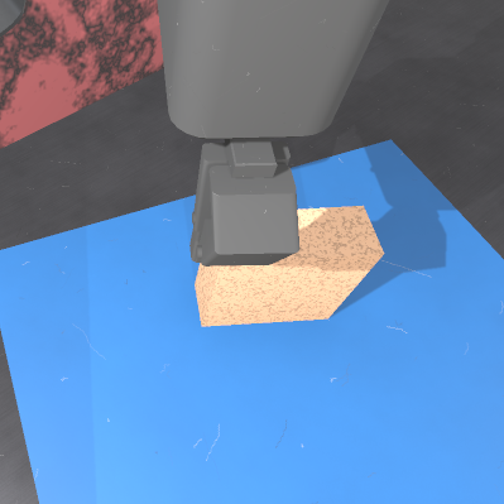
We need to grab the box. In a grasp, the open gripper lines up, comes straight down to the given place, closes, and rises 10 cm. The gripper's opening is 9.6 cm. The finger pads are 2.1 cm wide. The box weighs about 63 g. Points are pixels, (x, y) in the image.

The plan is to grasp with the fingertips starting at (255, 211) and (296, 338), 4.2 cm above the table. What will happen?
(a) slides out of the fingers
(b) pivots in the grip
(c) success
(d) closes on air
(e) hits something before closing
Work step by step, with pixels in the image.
Way in: clear.
The fingers overlap it by 4.1 cm from their tips.
Width at the pads: 3.5 cm
Once gripped, the pads press on it about 10° from head-on.
Weight: about 63 g
Center of mass: (275, 271), 0.1 cm horizontally from the middle of where it's gripped
The pads can hold that.
Answer: c
